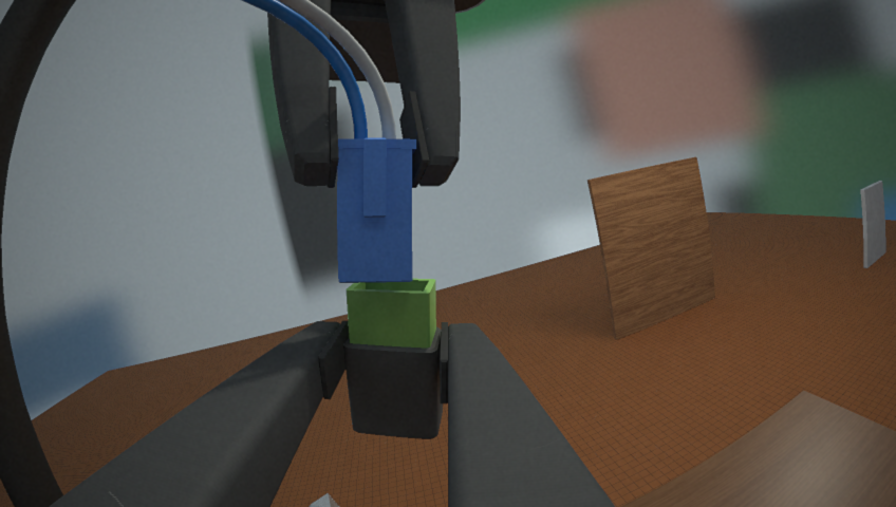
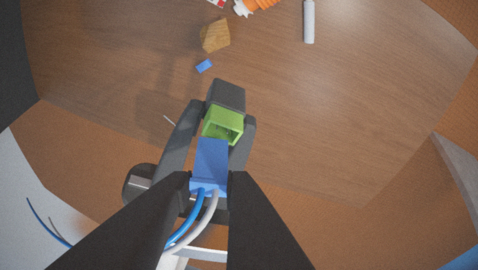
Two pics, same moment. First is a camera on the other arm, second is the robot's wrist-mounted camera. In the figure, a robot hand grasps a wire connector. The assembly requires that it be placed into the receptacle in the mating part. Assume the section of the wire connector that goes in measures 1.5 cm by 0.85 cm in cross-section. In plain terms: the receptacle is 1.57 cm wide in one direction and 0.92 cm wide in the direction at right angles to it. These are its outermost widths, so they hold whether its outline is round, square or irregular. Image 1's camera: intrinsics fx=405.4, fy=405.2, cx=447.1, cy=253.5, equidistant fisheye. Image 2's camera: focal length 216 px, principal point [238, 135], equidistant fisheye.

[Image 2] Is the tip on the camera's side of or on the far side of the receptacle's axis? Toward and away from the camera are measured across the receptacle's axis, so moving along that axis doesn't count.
far side

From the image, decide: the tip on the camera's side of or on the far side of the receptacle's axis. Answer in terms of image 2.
far side

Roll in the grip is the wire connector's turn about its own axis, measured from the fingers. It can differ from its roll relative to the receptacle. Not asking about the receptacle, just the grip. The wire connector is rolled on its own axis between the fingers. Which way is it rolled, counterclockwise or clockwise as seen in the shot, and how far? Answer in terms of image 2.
Clockwise, 11°

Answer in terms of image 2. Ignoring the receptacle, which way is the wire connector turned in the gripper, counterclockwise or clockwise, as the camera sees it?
It's turned clockwise in the gripper.

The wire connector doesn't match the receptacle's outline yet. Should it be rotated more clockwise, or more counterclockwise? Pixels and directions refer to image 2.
It should be rotated more clockwise.

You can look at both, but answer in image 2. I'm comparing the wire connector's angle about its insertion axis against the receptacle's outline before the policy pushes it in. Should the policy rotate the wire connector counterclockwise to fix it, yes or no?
No.

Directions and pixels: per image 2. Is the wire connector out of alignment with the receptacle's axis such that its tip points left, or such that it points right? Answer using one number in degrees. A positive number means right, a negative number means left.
-1

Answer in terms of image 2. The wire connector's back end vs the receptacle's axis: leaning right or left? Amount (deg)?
right, 1°

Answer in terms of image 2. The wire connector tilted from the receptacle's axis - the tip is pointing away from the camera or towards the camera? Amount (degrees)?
away, 6°

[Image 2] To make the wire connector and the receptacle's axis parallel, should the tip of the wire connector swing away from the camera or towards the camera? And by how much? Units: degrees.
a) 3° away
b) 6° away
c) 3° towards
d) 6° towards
d
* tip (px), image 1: [375, 279]
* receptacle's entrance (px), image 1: [392, 284]
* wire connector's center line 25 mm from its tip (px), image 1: [374, 161]
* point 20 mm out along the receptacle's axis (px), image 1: [390, 196]
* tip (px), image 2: [212, 144]
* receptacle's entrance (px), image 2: [221, 133]
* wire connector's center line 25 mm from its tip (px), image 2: [209, 182]
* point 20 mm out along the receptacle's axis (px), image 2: [218, 165]
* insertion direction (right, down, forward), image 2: [0.02, -0.72, 0.69]
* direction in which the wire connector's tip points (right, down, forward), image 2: [-0.02, -0.64, 0.76]
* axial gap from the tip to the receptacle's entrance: 3 mm
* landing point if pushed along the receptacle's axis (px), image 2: [213, 140]
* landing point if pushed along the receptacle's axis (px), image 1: [376, 292]

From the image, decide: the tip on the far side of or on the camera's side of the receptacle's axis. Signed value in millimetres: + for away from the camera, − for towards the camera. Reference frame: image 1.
-6

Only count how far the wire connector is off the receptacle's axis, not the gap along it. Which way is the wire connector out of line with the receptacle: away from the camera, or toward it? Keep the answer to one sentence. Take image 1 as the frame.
It is out of line toward the camera.

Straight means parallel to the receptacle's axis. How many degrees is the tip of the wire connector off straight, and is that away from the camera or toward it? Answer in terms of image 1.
6°, toward the camera

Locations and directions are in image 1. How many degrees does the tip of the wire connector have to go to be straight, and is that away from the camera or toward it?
6°, away from the camera
